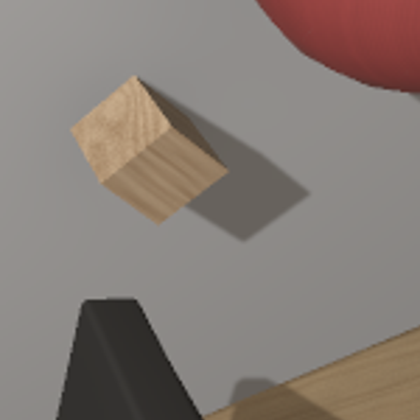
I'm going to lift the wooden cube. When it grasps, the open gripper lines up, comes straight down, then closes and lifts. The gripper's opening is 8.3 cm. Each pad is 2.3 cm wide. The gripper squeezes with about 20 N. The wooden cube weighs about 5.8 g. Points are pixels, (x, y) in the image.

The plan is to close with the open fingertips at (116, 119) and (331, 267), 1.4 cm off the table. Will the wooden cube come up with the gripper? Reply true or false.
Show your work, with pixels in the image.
Way in: clear.
The fingers overlap it by 0.7 cm from their tips.
Width at the pads: 2.0 cm
Once gripped, the pads press on it head-on.
Weight: about 5.8 g
Center of mass: (146, 149), 0.3 cm horizontally from the middle of where it's gripped
The pads can hold that.
Answer: true
